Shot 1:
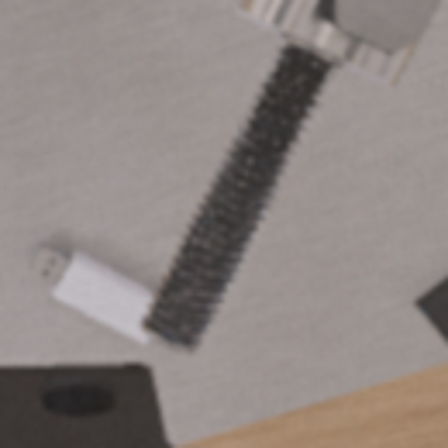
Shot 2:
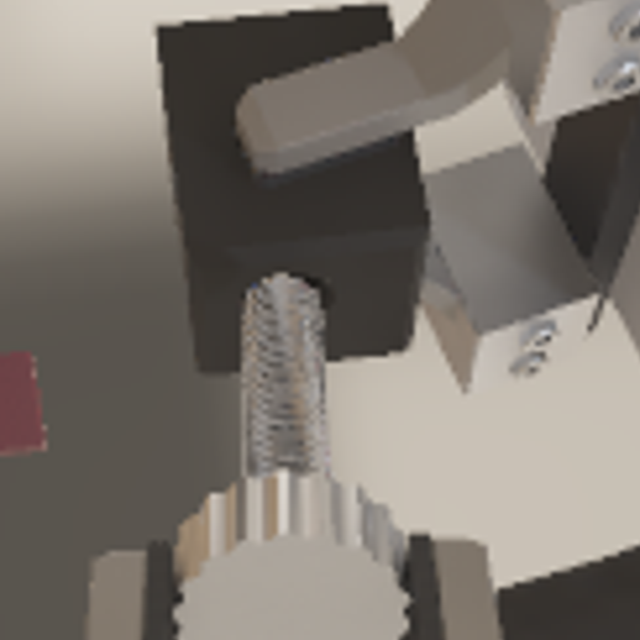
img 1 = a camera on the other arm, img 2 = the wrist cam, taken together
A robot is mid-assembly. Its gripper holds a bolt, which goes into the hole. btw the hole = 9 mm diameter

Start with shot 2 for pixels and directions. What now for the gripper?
Swing the bolt's rear end 4° right and 26° to the far side, pivoting on its tip. Shift the bolt 0.7 mm right and 10.5 mm to the far side. Then slide it straight in.

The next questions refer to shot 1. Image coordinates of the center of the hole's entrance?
x=79, y=395

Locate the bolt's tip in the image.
x=167, y=338

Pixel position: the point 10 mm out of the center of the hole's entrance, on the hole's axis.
x=78, y=316

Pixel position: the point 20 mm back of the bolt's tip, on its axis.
x=247, y=179

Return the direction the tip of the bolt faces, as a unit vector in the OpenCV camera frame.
[-0.42, 0.84, 0.35]

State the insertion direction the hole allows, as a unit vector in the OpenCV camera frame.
[0.00, 0.86, 0.51]

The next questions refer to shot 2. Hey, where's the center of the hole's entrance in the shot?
x=286, y=301

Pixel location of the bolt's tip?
x=280, y=307

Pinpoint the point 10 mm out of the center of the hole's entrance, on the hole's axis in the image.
x=300, y=386

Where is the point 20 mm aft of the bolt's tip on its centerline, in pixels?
x=285, y=440

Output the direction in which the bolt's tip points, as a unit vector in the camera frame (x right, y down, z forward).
[-0.05, -0.70, 0.71]

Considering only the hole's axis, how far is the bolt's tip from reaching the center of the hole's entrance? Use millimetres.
6.3 mm

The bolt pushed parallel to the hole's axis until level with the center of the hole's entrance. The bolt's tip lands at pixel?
x=272, y=251

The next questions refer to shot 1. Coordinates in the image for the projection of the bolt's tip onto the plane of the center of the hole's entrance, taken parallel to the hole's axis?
x=165, y=387
